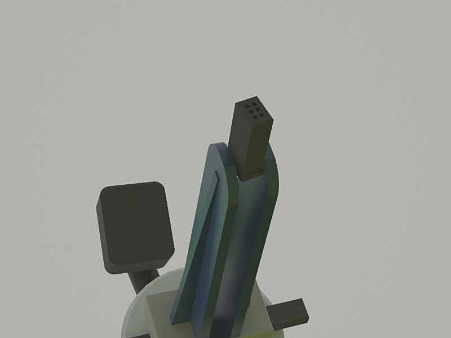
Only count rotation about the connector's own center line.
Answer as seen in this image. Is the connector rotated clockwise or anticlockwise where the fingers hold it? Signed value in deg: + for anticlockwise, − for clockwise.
11
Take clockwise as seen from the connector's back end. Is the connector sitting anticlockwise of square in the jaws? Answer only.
No
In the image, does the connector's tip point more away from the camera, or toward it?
Toward
